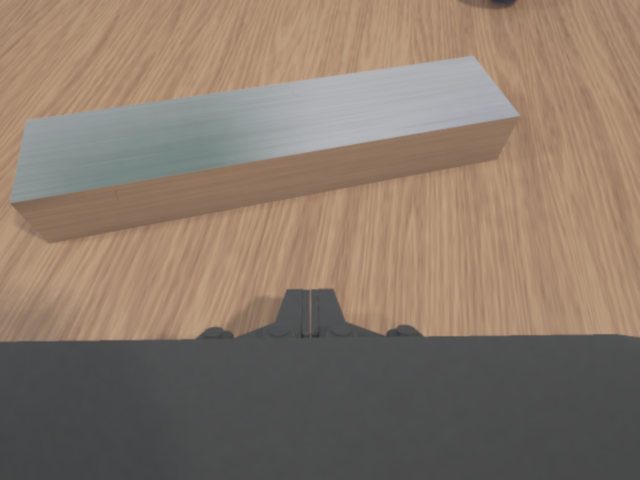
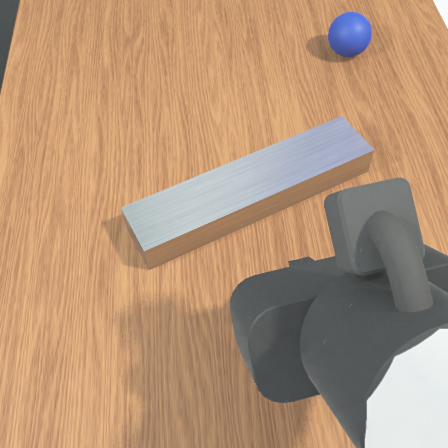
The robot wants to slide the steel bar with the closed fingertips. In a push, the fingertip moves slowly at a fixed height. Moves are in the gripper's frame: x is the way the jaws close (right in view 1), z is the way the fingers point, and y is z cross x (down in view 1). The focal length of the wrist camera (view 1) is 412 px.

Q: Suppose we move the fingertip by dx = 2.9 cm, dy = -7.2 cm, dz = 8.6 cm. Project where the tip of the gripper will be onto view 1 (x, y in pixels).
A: (371, 80)

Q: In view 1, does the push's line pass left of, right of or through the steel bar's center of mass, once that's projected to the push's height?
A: Right of it

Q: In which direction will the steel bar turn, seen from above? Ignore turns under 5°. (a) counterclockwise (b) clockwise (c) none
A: a

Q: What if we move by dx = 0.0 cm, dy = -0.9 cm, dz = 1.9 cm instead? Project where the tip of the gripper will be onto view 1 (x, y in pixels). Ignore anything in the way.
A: (309, 255)

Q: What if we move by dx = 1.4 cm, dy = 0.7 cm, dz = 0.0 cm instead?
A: (355, 321)
